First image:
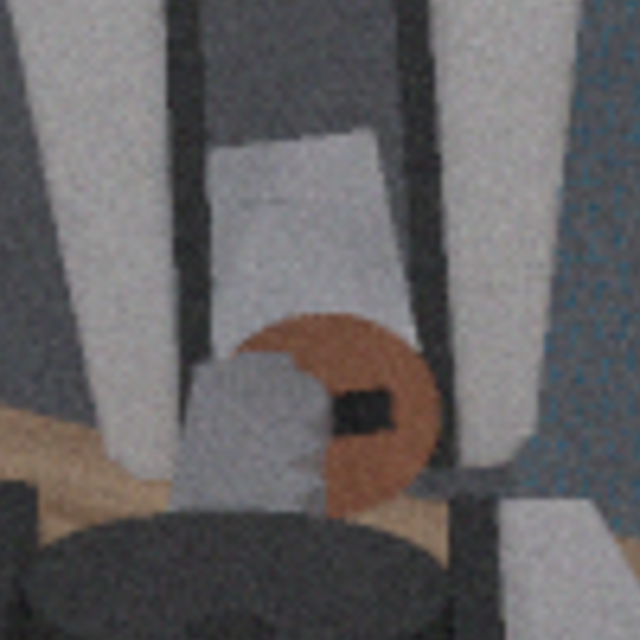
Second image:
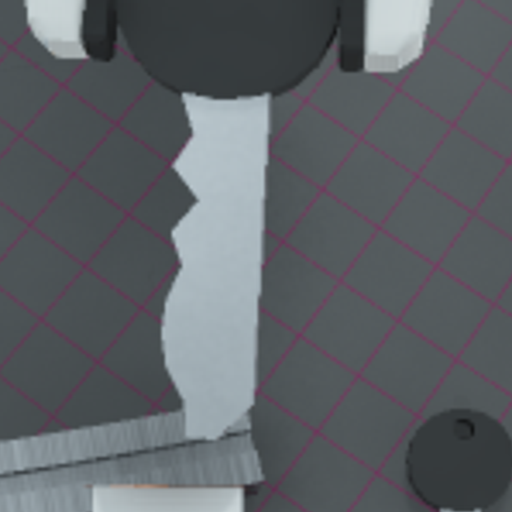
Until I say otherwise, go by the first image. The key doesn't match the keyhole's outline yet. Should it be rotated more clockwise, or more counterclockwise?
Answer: It should be rotated more counterclockwise.

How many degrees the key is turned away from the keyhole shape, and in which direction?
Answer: 7° clockwise

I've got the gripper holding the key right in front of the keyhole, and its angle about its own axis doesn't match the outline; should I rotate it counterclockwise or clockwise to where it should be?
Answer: Rotate it 7° counterclockwise.

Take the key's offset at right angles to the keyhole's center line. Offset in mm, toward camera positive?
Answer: 5.1 mm

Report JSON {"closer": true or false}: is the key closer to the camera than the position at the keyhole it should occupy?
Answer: {"closer": true}

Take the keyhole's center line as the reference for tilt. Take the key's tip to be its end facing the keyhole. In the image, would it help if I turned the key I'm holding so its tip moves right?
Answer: No

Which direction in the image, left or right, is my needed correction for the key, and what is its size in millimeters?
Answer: Right, 2.9 mm

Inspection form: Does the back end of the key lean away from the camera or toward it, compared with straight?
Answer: The back end leans 6° toward the camera.
